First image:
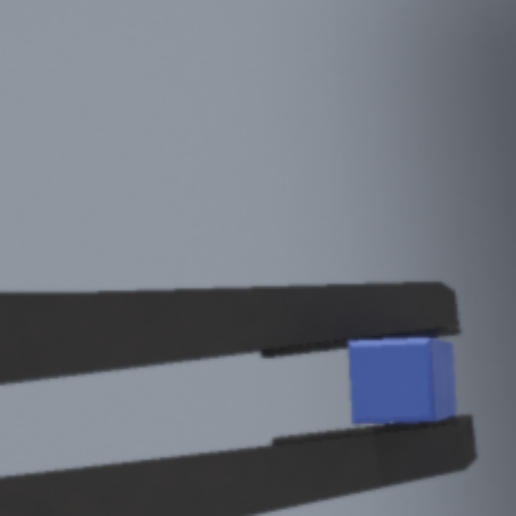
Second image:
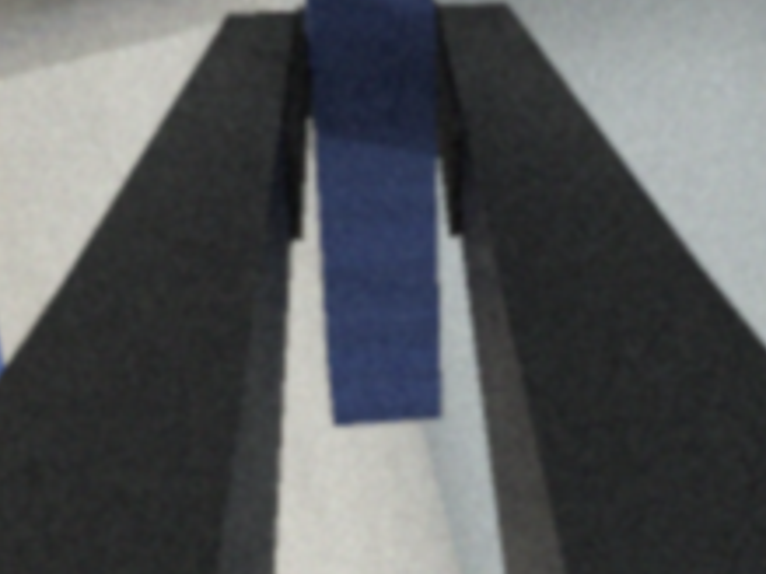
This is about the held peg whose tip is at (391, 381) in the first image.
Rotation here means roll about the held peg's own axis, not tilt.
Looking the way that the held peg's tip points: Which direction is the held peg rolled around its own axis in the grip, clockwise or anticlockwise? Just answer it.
Anticlockwise
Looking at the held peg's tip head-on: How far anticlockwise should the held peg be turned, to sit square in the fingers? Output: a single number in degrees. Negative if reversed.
5
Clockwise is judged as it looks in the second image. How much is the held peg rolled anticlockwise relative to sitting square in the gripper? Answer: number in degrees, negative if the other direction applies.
5
